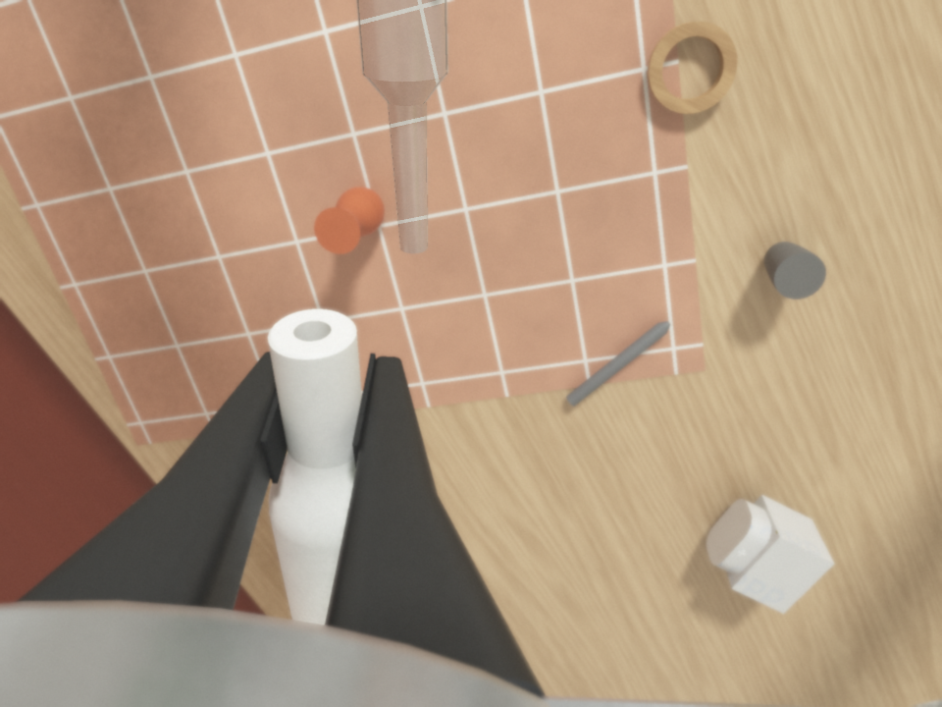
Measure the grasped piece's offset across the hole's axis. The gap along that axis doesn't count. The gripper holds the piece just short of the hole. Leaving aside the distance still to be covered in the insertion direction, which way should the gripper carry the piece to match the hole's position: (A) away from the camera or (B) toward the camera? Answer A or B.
B

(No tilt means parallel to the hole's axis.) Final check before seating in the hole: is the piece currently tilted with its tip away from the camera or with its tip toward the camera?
It is tilted with its tip 2° toward the camera.

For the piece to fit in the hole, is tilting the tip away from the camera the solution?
Yes

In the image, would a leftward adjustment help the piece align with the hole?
Yes

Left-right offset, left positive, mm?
-13 mm

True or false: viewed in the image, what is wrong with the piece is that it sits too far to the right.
True
